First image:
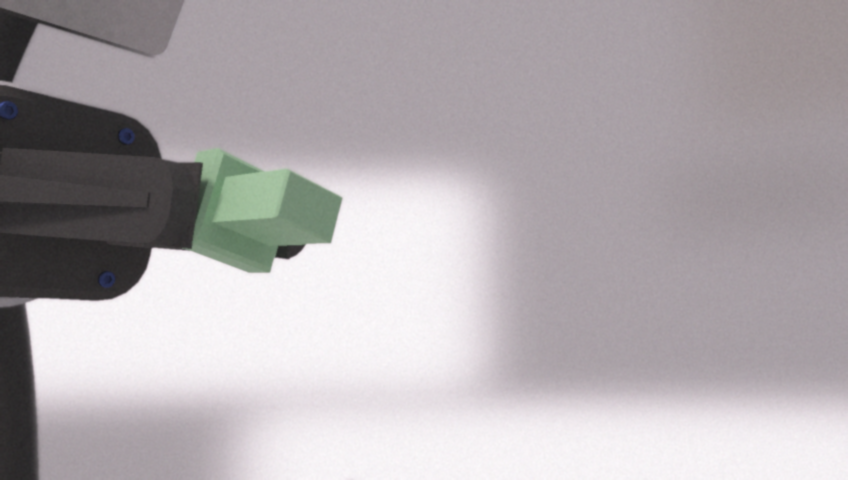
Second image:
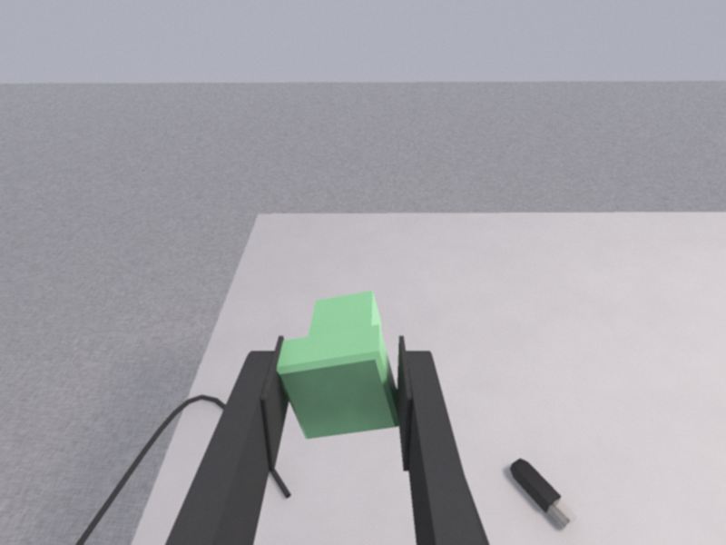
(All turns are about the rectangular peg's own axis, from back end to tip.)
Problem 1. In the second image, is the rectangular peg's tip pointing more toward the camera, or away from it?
away
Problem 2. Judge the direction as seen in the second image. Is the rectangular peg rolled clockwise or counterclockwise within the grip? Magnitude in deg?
counterclockwise, 13.3°
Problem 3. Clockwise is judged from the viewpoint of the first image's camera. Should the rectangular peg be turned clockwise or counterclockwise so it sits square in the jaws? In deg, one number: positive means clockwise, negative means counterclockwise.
-13.3
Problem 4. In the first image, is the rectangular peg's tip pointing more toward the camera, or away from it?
toward
